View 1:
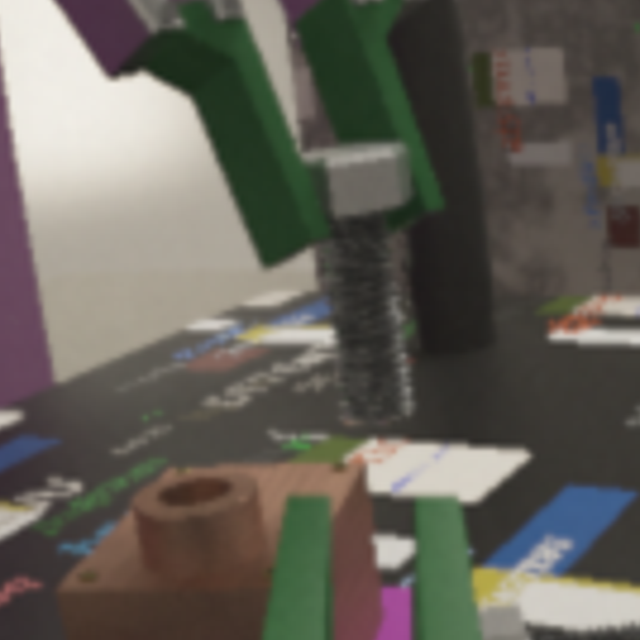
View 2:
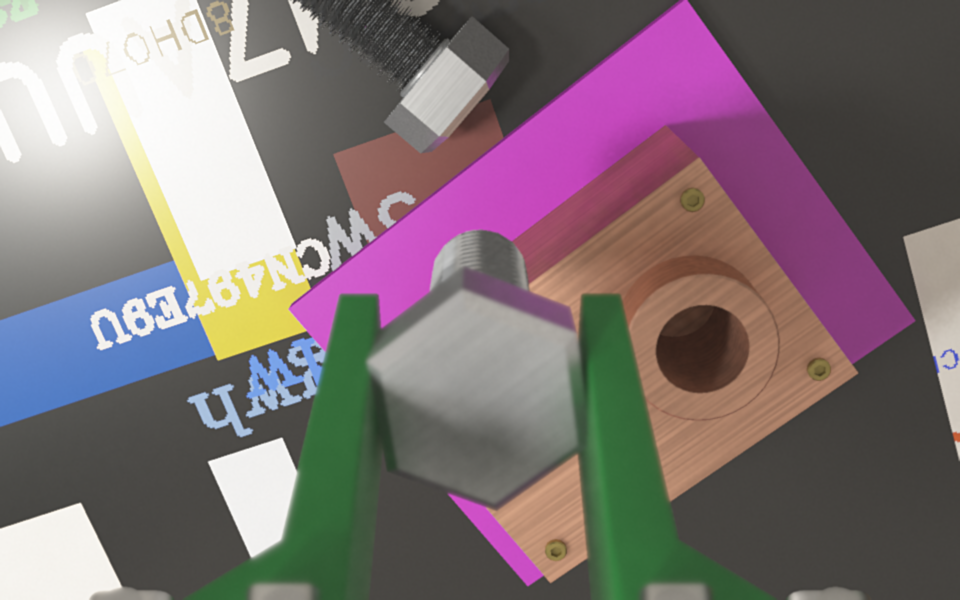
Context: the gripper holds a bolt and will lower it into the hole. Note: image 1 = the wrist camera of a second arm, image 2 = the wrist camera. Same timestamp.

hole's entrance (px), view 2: [702, 349]
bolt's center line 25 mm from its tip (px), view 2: [480, 320]
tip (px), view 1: [377, 415]
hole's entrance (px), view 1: [194, 491]
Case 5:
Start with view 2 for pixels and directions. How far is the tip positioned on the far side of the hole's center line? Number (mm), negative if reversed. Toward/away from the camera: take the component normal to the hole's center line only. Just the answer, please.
-26.5
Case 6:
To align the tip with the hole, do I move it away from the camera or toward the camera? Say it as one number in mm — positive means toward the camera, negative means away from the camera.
-26.5
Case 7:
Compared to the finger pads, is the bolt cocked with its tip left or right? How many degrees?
0°
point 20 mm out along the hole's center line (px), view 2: [723, 389]
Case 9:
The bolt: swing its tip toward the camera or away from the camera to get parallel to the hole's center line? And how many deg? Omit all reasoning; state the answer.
away, 1°
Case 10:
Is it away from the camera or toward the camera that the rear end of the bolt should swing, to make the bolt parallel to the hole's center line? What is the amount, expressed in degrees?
toward, 1°
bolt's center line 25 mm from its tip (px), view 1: [362, 304]
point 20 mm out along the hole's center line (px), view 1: [179, 402]
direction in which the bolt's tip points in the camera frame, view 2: [0.00, -0.30, 0.96]
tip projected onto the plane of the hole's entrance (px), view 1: [381, 451]
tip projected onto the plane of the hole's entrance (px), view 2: [480, 261]
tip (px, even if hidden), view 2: [480, 273]
